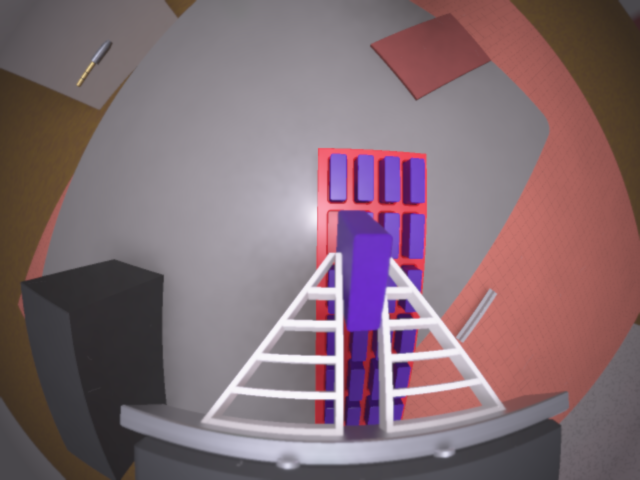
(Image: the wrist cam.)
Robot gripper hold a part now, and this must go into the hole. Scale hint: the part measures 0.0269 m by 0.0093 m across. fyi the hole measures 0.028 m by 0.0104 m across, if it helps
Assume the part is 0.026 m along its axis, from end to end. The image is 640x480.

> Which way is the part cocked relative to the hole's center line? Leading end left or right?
left

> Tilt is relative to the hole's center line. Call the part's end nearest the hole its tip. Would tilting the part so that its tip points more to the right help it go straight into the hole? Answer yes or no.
yes

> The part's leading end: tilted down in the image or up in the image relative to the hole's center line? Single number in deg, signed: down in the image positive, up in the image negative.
-14

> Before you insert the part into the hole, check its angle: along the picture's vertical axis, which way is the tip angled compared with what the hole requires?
Up
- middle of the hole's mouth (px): (336, 233)
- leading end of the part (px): (349, 250)
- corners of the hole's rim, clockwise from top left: (328, 210), (345, 211), (344, 256), (327, 256)
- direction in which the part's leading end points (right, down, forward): [-0.08, -0.32, 0.94]

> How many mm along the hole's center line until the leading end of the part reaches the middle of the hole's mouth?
Can't tell exactly from nearly end-on: roughly 63 to 80 mm. A look from the side would help.
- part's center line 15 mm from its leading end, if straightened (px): (355, 256)
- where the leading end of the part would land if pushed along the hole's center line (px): (337, 234)
